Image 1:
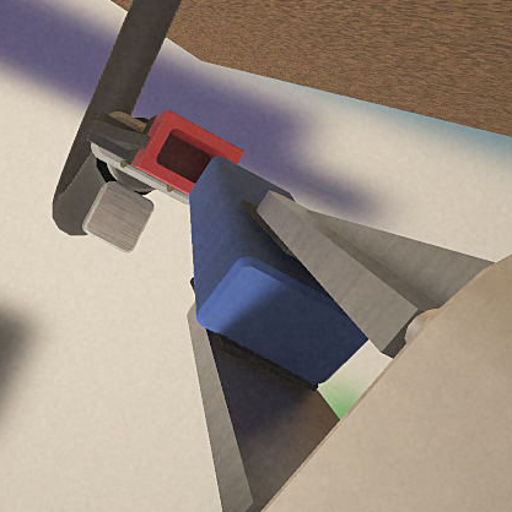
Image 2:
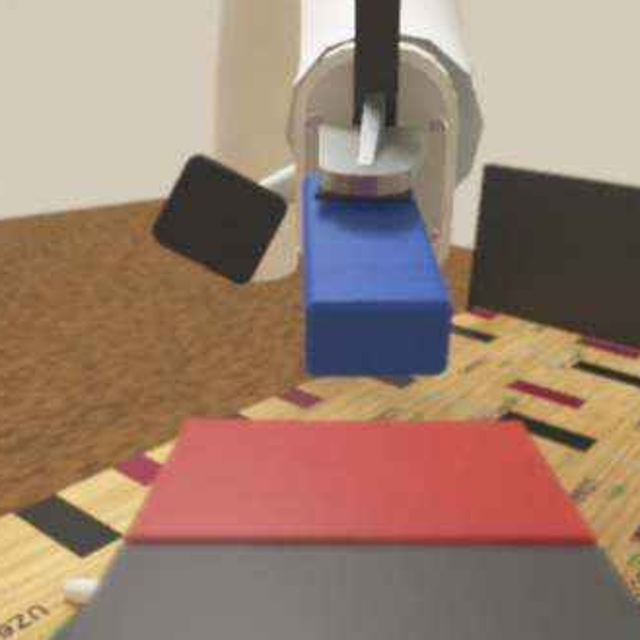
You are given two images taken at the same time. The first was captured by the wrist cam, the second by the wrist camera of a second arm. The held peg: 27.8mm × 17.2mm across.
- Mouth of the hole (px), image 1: (191, 159)
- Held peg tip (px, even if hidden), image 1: (238, 195)
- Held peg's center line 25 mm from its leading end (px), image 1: (250, 229)
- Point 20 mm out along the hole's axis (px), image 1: (204, 159)
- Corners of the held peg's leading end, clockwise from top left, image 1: (216, 156), (288, 195), (260, 232), (191, 195)
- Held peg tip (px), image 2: (378, 343)
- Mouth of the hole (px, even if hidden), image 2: (353, 531)
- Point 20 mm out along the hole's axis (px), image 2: (351, 466)
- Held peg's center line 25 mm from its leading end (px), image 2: (368, 280)
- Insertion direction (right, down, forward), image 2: [0.01, 0.15, -0.99]
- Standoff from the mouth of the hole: 58.3 mm
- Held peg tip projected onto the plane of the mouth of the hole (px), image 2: (401, 462)
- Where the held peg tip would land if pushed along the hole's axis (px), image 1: (193, 182)
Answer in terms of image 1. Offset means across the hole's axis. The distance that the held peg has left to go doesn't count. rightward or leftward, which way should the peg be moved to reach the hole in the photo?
leftward
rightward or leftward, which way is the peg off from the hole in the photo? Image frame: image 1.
rightward
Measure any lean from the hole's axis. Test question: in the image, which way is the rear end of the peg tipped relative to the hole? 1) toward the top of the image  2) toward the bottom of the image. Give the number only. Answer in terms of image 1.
2
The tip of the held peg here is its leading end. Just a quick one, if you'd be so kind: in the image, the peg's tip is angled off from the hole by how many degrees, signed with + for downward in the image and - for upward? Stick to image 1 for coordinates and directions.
-15°
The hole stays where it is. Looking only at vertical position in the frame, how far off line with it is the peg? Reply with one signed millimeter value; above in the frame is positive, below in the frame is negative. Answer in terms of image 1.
-10.4 mm
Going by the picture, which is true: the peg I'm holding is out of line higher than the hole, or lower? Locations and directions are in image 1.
lower
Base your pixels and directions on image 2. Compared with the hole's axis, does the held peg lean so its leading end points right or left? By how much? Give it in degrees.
Right, 1°
